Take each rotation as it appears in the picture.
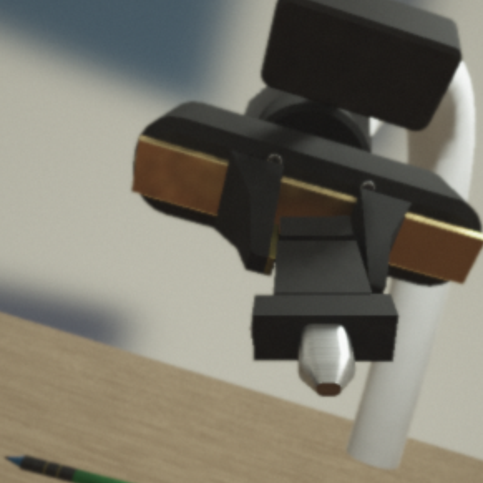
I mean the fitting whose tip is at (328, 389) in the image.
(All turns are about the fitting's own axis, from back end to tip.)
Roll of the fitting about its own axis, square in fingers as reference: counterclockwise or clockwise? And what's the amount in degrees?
counterclockwise, 17 deg

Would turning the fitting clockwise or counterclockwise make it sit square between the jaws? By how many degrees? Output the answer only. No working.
clockwise, 17 deg
